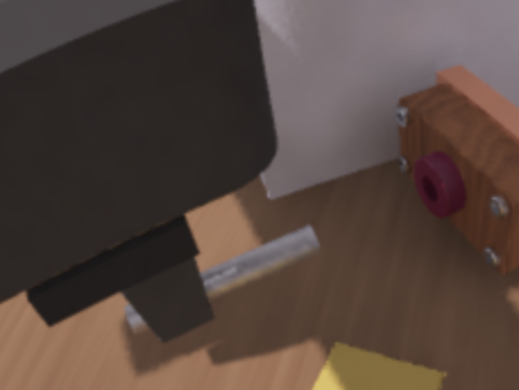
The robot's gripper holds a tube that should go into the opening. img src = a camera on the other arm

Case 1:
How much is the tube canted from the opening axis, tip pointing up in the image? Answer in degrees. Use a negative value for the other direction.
-1
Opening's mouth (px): (429, 188)
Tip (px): (314, 239)
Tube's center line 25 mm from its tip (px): (235, 273)
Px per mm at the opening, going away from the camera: 1.3
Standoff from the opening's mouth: 39.6 mm
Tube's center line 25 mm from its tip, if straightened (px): (236, 274)
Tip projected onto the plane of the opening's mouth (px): (429, 188)
